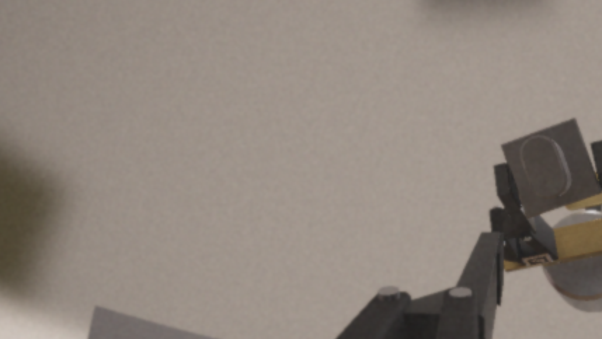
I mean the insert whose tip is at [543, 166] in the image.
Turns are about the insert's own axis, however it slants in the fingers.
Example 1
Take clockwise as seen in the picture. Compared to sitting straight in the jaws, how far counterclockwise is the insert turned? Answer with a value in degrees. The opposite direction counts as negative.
7
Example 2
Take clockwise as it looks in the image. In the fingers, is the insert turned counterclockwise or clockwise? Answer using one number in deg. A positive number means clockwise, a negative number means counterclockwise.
-7
